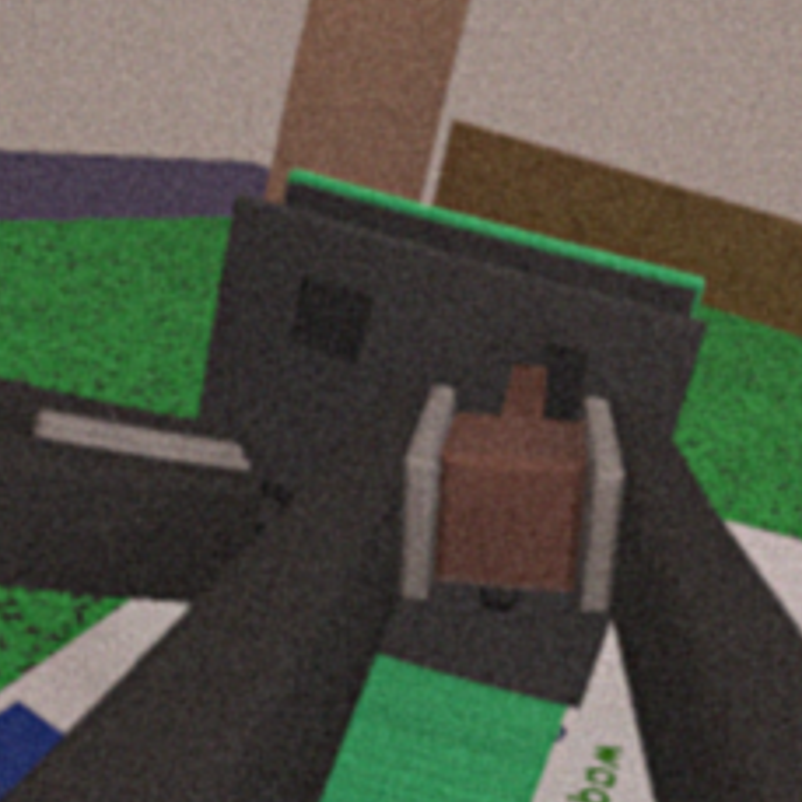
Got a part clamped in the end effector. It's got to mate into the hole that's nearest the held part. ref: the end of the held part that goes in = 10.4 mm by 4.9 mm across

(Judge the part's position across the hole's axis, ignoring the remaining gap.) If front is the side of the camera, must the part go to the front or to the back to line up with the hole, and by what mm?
To the front, 2.7 mm.
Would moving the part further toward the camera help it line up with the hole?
Yes
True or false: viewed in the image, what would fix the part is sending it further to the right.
True
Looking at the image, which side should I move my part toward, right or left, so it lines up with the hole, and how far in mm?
Right, 3.8 mm
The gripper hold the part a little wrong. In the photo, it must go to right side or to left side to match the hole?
Right side
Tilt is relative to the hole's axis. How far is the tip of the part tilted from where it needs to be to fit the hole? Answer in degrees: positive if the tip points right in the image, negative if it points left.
-3°
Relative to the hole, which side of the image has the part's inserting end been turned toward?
Left
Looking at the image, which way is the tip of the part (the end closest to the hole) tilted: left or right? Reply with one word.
left
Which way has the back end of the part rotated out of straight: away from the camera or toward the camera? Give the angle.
Toward the camera, 5°
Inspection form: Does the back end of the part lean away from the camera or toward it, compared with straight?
The back end leans 5° toward the camera.
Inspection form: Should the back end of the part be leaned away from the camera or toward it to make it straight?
The back end should be leaned 5° away from the camera.
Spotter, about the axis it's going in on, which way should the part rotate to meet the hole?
Clockwise
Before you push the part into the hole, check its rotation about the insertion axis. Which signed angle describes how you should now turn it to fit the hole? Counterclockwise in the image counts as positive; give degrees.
-10°
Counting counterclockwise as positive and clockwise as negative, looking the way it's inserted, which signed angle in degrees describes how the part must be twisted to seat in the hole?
-10°
